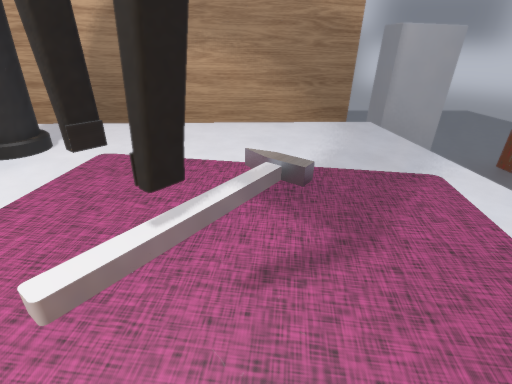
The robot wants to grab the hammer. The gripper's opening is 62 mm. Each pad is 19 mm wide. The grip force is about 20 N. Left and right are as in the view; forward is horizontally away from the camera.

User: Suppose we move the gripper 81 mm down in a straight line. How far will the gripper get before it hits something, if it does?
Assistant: About 71 mm
